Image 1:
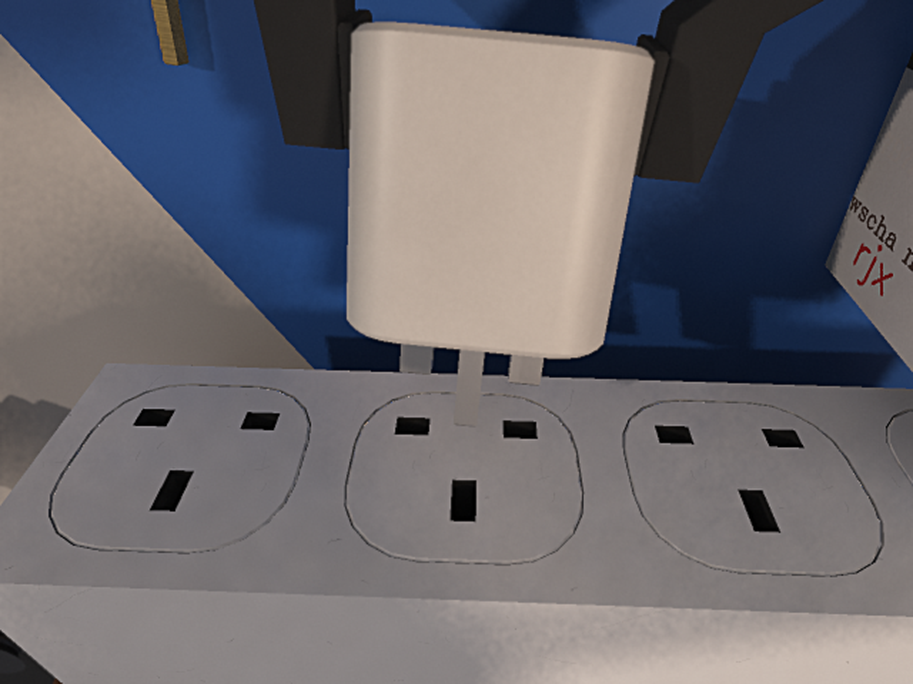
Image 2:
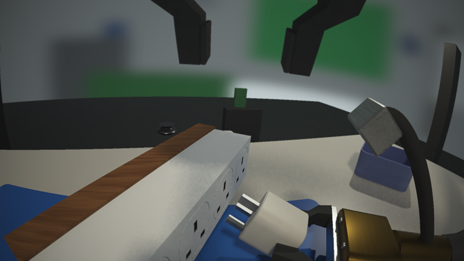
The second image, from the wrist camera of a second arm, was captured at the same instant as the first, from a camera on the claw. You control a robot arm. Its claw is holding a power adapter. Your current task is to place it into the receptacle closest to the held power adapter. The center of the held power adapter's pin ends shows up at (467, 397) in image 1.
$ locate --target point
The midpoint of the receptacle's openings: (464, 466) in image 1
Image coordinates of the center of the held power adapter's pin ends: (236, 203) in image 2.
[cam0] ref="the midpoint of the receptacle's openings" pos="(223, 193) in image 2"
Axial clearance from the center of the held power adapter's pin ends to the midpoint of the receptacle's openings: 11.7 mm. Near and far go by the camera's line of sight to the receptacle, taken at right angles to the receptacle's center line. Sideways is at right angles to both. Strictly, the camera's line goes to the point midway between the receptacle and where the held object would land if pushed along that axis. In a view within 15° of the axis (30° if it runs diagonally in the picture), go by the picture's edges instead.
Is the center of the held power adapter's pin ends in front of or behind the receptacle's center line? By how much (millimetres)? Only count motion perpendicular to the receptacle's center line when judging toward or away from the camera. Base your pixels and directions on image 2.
4.2 mm behind

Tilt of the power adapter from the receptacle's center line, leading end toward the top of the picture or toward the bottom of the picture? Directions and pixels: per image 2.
Up

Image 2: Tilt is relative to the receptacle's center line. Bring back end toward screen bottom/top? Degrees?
Toward screen top, 18.0°

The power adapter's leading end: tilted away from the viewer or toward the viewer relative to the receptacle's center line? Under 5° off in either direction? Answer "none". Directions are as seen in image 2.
Toward

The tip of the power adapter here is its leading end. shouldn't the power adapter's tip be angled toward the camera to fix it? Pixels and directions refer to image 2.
no

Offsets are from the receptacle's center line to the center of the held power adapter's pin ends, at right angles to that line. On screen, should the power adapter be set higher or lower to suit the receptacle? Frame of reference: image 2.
higher

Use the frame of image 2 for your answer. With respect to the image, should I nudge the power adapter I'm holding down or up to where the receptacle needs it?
up

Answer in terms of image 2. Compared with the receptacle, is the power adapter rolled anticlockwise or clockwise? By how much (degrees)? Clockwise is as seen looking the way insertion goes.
2.1° clockwise

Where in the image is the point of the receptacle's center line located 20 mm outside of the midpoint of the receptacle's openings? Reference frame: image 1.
(466, 394)

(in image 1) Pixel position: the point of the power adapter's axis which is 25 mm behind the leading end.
(480, 268)

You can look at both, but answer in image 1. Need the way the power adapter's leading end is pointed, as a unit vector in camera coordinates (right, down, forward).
[-0.09, 0.94, 0.33]

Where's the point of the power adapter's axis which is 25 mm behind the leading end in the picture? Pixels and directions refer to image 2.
(261, 218)

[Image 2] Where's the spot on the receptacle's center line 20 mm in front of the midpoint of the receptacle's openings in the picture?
(246, 199)

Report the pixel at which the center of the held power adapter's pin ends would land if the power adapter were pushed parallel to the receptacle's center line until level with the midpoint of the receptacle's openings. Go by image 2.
(223, 200)

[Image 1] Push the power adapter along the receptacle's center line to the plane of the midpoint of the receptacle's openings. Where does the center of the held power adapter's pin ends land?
(466, 436)
